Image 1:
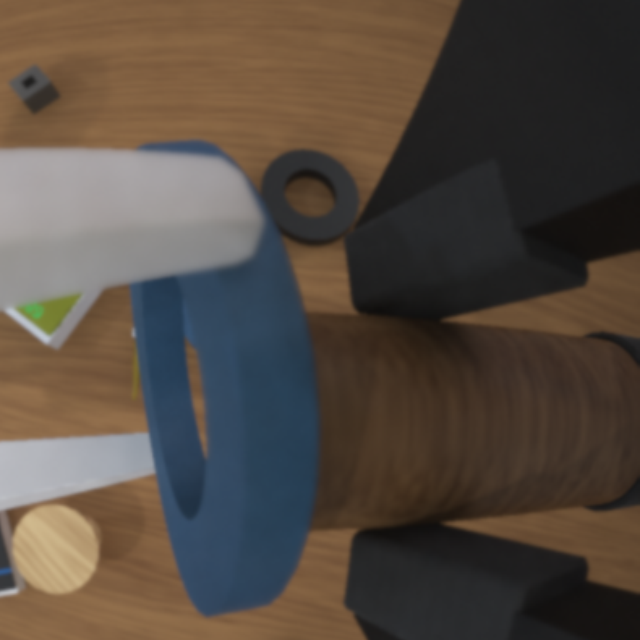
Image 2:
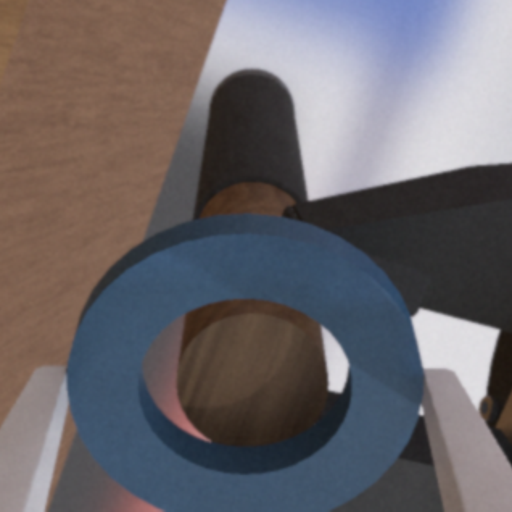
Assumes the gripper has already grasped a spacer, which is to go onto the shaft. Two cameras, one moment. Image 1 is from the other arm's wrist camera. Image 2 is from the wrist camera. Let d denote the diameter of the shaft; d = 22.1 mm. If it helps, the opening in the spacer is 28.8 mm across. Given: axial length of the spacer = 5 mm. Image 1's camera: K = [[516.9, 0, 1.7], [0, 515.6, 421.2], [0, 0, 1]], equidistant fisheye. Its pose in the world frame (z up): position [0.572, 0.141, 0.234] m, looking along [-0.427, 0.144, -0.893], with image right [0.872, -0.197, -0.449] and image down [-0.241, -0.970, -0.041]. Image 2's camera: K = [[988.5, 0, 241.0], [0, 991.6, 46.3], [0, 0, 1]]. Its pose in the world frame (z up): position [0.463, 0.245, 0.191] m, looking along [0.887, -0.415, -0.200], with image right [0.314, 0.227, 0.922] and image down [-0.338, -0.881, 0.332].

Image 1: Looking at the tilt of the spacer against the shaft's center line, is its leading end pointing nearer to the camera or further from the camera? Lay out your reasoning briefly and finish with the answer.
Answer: If it were straight, the spacer would be seen about 78° from end-on
It's seen about 74° from end-on
Its tail end leans 78 - 74 = 4° nearer to the camera, so its leading end points further from the camera
Final answer: further
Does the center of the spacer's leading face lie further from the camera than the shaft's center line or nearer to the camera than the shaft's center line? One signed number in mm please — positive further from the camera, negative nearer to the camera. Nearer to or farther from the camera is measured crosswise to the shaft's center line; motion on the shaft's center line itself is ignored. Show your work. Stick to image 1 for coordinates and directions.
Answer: Image 1: leading end at (217, 375), shaft at (262, 421)
Image 2: leading end at (245, 364), shaft at (252, 384)
Let g be the gap along the axis, d the offset away from image 1's camera, and s the offset downward in image 1
s ≈ -4.7 mm
In image 1 it looks 4.8 mm out along the axis: 0.96 g + 0.29 d + 0.01 s = 4.8
In image 2 it looks -1.0 mm across the axis (right is positive): -0.92 d - 0.38 s = -1.0
Solving: g = 4.1 mm, d = 3.0 mm
Final answer: 3.0
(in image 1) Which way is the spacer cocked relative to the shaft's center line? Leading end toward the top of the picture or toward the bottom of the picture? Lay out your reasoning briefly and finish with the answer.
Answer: Leading end at (217, 375)
10 mm back along its center line: (125, 387)
If it were straight, that would be at (124, 375)
The difference has a component of 12.8 px toward the bottom of the picture
At about 9.6 px/mm, that's 12.8 / 9.6 = 1.3 mm
Its tail end leans asin(1.3 / 10) = 7° that way, so its leading end points toward the top of the picture
Final answer: up
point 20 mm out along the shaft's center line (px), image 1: (66, 421)
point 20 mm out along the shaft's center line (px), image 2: (252, 470)
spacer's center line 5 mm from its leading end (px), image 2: (245, 388)
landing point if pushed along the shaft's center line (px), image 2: (245, 349)
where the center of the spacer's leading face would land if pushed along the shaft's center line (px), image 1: (254, 375)
